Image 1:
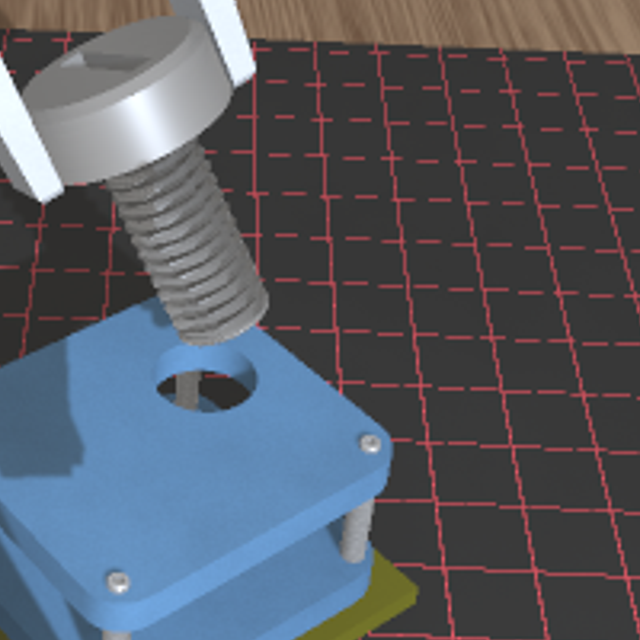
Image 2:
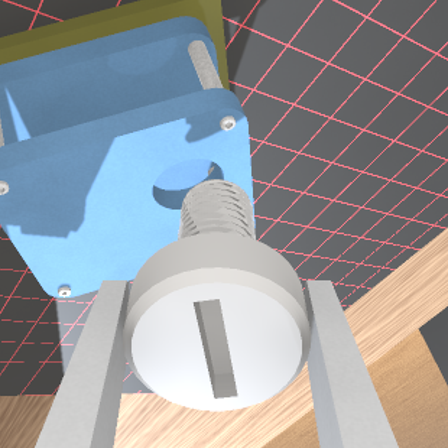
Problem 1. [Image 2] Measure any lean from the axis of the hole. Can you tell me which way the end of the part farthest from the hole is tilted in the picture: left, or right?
Left
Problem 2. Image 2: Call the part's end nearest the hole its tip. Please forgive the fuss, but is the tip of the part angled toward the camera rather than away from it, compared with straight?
No
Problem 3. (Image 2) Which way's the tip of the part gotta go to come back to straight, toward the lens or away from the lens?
Toward
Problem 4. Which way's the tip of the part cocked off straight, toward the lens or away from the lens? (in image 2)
Away
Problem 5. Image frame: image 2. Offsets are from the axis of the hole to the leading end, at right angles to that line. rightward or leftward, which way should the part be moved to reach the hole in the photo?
leftward
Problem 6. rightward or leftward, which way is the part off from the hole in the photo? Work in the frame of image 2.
rightward
